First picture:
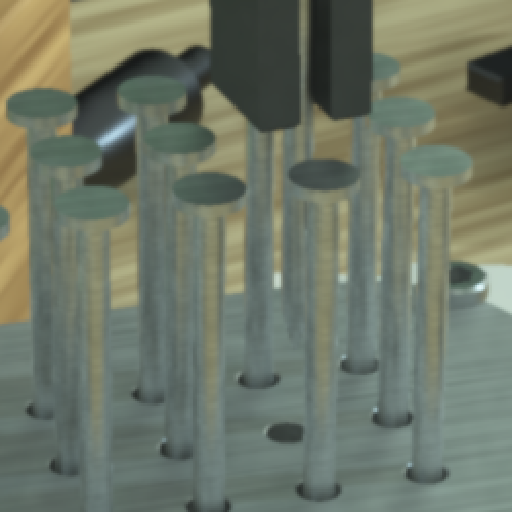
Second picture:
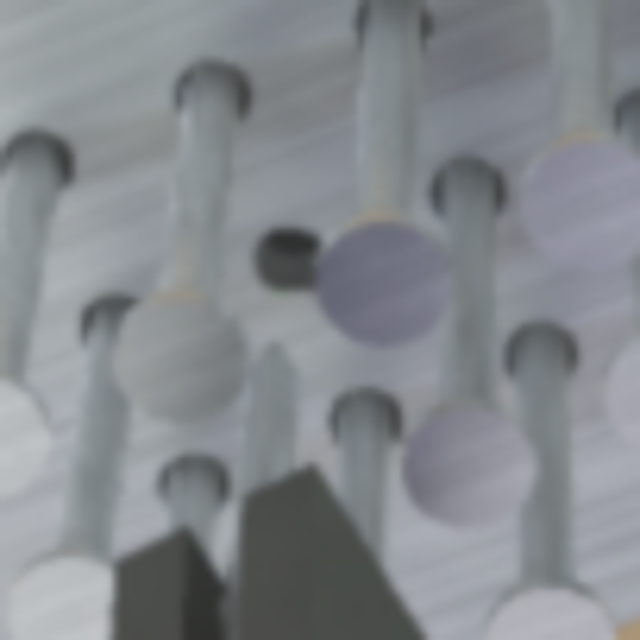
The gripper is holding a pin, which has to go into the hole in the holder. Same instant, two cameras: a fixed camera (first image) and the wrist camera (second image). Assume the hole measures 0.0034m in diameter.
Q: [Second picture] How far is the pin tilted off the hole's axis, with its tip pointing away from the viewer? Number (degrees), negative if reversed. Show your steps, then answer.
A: If it were straight, the pin would be seen about 26° from end-on
It's seen about 26° from end-on
Its back end leans 26 - 26 = 0°
Final answer: 0
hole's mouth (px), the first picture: (287, 431)
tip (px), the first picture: (295, 348)
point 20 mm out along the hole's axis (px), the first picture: (290, 211)
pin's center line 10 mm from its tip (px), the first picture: (296, 238)
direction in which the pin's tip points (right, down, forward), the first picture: [-0.03, 0.92, 0.39]
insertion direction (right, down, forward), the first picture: [-0.03, 0.92, 0.39]
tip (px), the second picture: (275, 344)
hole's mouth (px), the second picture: (290, 262)
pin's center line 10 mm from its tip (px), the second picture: (267, 445)
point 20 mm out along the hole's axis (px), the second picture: (275, 460)
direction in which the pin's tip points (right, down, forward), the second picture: [0.02, -0.49, 0.87]
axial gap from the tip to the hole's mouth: 7.3 mm
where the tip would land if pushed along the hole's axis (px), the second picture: (281, 275)
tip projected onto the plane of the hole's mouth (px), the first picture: (294, 427)

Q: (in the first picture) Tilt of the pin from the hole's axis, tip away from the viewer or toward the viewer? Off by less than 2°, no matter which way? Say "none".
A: none
